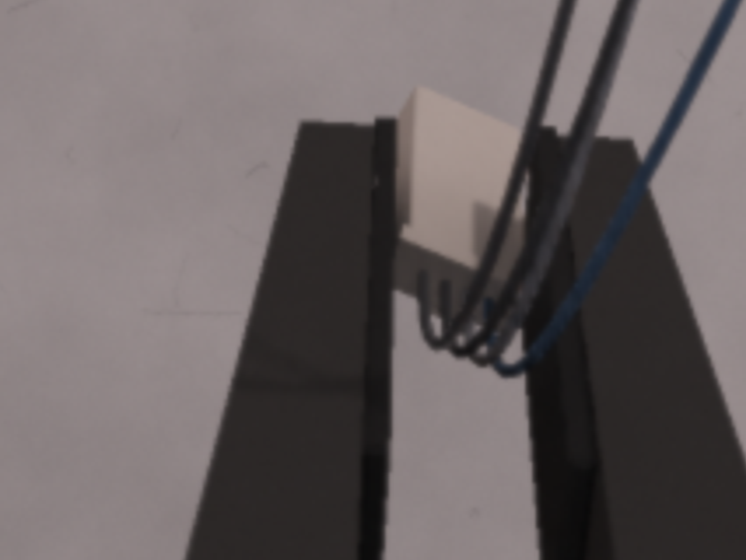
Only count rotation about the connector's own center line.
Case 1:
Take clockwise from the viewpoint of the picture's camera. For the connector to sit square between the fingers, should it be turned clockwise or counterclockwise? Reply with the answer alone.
Counterclockwise
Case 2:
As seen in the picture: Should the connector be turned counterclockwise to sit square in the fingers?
Yes
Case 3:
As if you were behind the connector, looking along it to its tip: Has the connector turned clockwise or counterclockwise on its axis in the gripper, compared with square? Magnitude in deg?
23 deg clockwise
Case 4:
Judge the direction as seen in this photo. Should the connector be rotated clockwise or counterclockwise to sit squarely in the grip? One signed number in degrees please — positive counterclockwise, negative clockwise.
23
